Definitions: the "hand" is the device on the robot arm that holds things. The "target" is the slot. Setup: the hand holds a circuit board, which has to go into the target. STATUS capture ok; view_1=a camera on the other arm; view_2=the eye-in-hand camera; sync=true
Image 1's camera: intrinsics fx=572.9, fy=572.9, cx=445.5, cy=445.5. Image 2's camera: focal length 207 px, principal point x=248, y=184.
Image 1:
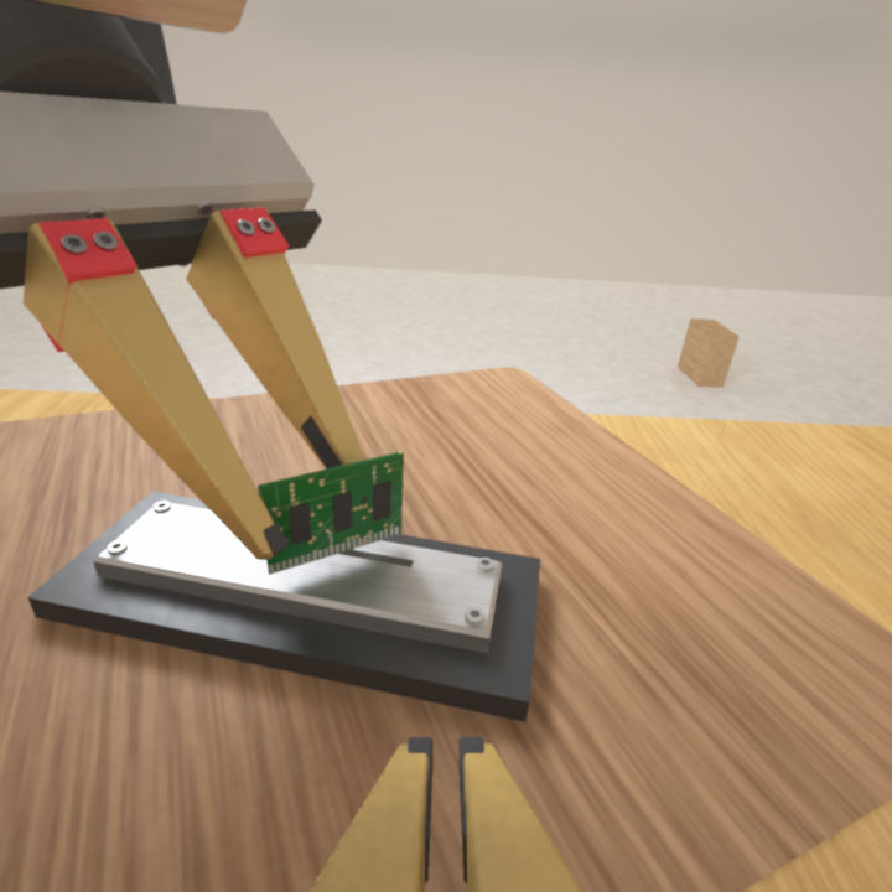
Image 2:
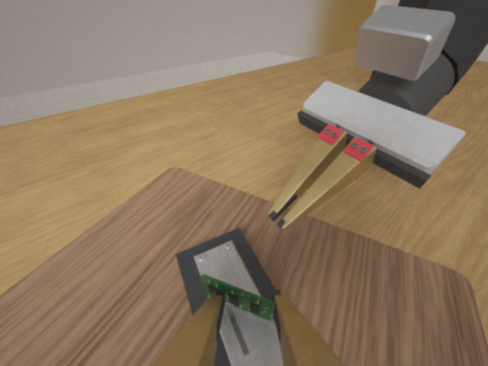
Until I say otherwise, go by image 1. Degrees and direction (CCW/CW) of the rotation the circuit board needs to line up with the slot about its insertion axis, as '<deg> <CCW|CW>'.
42 CW
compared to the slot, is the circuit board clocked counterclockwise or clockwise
counterclockwise
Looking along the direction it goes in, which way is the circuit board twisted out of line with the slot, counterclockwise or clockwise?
It's twisted 42° counterclockwise out of line.
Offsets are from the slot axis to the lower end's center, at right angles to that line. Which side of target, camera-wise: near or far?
Near.
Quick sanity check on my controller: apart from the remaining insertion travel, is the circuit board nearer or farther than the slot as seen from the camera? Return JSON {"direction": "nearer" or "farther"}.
{"direction": "nearer"}
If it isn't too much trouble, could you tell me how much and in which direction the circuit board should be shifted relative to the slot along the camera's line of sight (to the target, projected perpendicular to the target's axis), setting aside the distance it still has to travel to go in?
5.1 mm away from the camera
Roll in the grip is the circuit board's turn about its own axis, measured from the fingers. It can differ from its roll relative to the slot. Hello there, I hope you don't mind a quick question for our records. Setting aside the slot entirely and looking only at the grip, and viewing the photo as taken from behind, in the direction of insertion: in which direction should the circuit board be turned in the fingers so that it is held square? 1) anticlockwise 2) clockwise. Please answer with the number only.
1
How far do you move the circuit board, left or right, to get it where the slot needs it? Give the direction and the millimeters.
2.0 mm right
